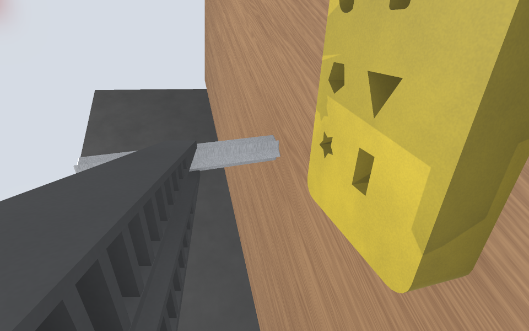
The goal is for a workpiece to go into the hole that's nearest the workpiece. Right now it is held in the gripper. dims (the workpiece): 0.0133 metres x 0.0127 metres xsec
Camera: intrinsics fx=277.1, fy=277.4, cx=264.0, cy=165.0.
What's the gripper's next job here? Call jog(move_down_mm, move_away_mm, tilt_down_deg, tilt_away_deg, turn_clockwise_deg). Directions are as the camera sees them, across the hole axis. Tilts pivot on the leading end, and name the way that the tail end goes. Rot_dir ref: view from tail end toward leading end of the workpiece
jog(0.8, 1.4, -3, 0, 0)

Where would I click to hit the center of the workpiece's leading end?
(276, 147)

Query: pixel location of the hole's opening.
(326, 145)

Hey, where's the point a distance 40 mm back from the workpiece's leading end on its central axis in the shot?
(198, 157)

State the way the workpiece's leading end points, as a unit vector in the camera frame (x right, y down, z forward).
[0.95, -0.14, 0.28]

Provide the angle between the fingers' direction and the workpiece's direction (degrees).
72 degrees

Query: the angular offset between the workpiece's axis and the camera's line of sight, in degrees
71 degrees

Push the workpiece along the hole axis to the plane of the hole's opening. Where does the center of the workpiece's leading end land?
(327, 143)

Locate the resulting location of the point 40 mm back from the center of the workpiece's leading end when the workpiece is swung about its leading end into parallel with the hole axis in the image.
(197, 153)
